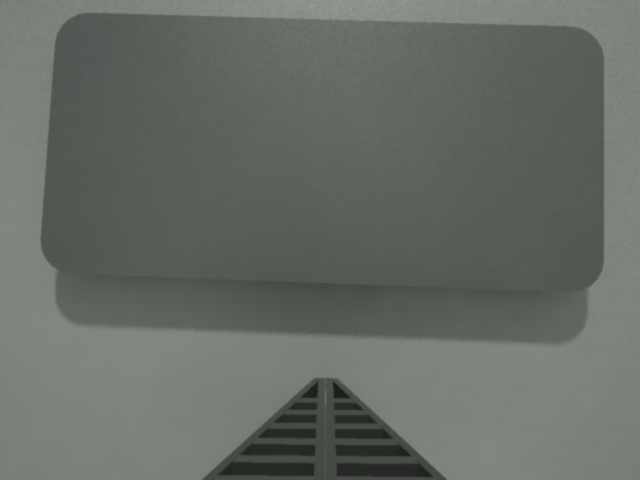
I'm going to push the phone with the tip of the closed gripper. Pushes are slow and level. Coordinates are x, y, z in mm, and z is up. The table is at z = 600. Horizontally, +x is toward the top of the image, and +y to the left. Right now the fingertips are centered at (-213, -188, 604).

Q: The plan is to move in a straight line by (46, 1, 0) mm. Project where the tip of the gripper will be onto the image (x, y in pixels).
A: (322, 208)

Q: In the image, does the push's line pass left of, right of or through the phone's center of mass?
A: Through it

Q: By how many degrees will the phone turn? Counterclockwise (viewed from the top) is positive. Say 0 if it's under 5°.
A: 0
